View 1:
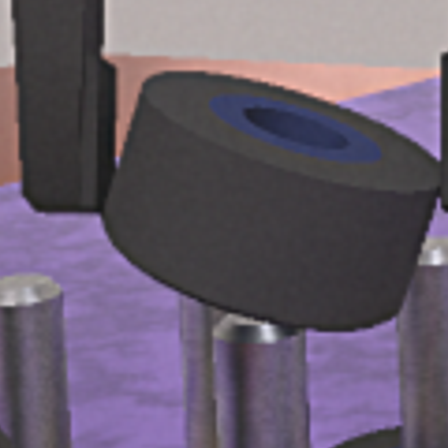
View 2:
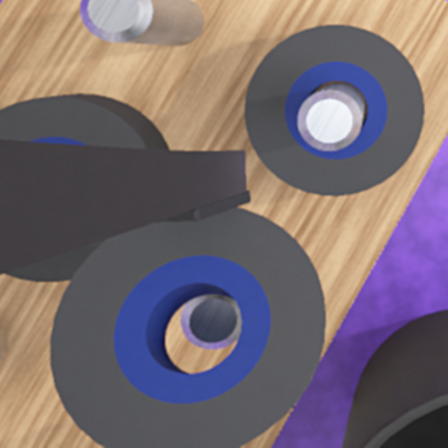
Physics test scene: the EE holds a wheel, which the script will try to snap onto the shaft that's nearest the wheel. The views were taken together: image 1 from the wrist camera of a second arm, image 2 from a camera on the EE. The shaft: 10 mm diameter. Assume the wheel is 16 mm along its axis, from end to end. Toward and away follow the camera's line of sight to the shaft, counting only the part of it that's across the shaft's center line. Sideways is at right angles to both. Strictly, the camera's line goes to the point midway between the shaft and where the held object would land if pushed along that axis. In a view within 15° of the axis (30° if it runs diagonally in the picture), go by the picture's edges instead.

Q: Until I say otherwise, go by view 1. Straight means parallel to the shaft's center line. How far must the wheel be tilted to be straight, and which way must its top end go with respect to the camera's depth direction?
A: 6.3 degrees, top end away from the camera
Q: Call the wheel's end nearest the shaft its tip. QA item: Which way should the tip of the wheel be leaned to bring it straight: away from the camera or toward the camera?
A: The tip should be leaned 6.3° toward the camera.
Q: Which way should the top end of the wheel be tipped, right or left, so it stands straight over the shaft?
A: It should be tipped left.
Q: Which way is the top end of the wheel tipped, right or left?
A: It's tipped right.
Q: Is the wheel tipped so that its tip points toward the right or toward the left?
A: Its tip points toward the left.
